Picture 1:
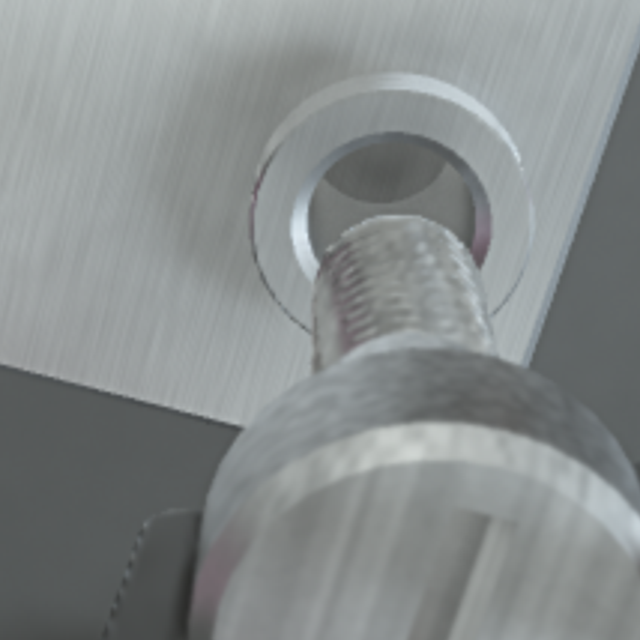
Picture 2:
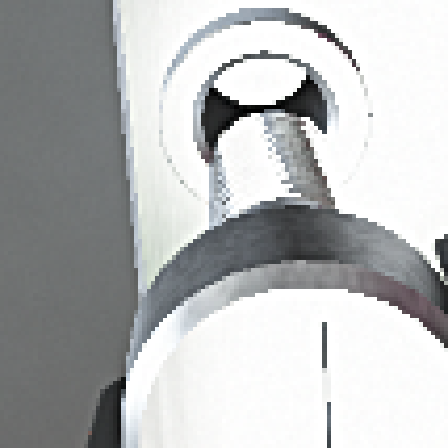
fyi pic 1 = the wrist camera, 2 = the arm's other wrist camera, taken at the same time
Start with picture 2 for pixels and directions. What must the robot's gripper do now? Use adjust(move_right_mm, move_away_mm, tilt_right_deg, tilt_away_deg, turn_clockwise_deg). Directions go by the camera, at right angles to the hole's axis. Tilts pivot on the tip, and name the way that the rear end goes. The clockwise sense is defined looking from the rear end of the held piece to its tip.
adjust(-0.2, 0.1, 0, 0, 0)
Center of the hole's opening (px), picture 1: [391, 227]
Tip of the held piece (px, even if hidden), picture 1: [397, 290]
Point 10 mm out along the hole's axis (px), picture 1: [395, 262]
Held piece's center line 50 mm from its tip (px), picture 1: [425, 573]
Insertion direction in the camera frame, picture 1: [0.03, -0.31, 0.95]
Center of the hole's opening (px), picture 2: [265, 122]
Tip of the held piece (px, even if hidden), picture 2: [271, 167]
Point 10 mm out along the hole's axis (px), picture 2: [268, 148]
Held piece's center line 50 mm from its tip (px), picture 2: [298, 375]
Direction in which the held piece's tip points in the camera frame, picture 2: [0.02, -0.29, 0.96]
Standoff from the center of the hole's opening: 17.0 mm
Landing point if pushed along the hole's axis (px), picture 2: [266, 121]
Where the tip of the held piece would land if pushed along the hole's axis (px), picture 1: [389, 228]
